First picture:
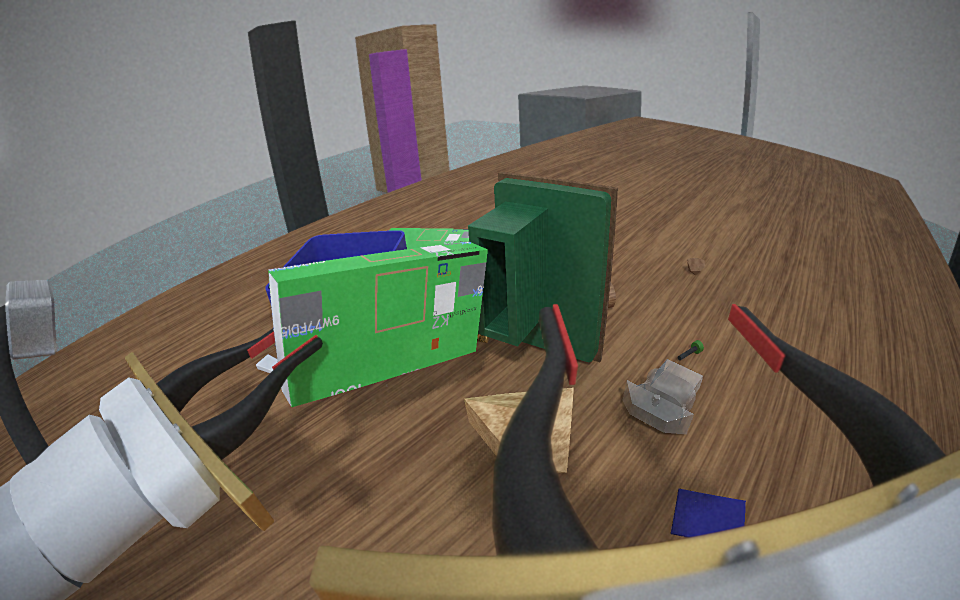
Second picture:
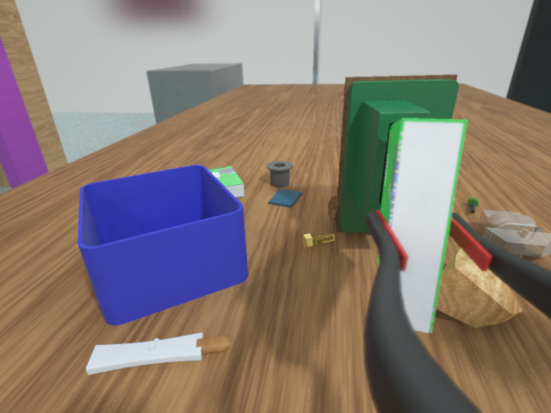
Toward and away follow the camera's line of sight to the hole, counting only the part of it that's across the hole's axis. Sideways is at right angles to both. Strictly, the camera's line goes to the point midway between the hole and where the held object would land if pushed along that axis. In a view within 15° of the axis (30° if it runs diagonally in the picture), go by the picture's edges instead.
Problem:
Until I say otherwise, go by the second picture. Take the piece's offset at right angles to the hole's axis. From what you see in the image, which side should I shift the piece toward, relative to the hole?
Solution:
The right
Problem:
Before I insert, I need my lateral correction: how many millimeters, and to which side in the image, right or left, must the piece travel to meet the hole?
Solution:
4.8 mm, right
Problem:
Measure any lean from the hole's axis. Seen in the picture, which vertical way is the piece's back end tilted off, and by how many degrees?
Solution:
Up, 13°
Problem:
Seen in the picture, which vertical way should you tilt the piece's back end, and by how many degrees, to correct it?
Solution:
Down, 13°
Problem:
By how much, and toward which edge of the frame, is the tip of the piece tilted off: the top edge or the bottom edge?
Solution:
13° toward the bottom edge
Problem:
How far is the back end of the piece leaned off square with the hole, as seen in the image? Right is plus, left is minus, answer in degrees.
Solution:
-18°
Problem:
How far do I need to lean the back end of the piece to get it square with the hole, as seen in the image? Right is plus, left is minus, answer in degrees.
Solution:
18°
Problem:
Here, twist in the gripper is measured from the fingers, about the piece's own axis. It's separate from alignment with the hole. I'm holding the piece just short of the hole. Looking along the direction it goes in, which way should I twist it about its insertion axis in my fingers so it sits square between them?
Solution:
Counterclockwise
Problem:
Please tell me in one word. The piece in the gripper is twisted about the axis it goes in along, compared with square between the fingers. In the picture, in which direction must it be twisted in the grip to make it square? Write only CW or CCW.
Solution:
CCW
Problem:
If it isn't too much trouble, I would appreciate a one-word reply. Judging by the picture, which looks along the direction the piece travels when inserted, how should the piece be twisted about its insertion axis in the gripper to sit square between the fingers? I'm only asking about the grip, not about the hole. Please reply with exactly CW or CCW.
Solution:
CCW
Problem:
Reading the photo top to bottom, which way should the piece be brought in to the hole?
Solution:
Toward the bottom
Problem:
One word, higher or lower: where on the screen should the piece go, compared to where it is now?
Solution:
lower
